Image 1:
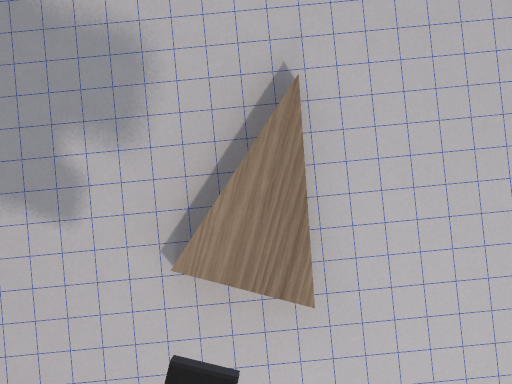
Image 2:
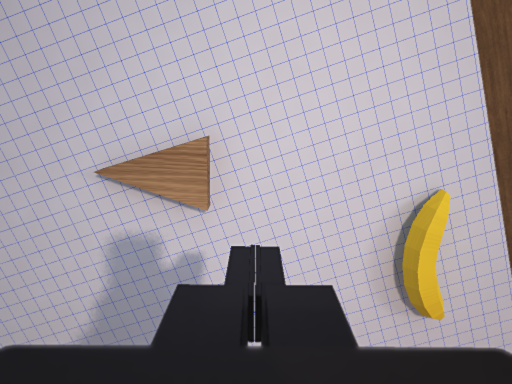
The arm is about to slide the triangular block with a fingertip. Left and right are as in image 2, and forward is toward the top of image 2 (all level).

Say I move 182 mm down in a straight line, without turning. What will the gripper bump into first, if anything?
The table
